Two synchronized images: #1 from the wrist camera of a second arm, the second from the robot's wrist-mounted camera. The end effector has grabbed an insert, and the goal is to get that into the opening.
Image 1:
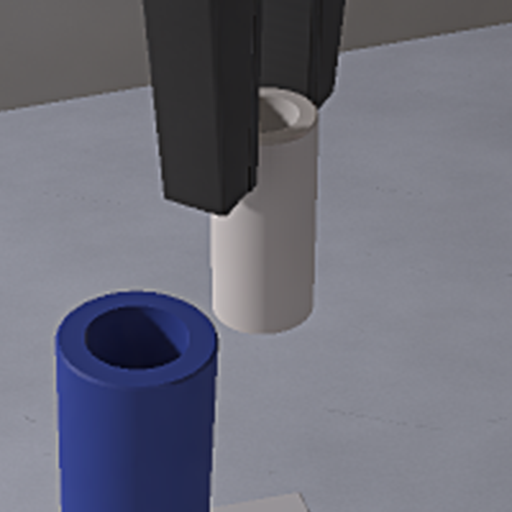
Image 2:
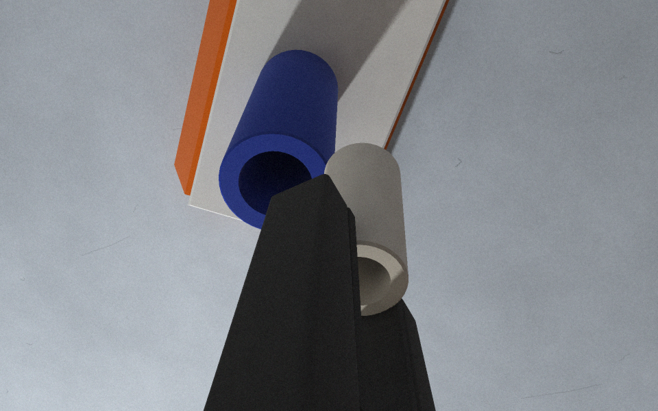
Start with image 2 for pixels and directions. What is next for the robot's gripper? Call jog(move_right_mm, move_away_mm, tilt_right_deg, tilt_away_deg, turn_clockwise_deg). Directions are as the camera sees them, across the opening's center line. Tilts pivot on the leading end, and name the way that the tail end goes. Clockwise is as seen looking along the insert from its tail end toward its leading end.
jog(-14.4, 9.5, 2, -3, 0)
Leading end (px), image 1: [262, 304]
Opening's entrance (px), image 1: [136, 337]
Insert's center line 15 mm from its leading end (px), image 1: [263, 195]
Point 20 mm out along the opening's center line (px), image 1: [138, 202]
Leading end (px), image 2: [362, 176]
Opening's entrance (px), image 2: [275, 185]
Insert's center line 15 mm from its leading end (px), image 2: [360, 232]
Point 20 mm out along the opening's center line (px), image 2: [261, 247]
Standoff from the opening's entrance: 11.3 mm
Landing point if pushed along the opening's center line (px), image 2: [361, 146]
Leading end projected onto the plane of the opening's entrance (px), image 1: [257, 378]
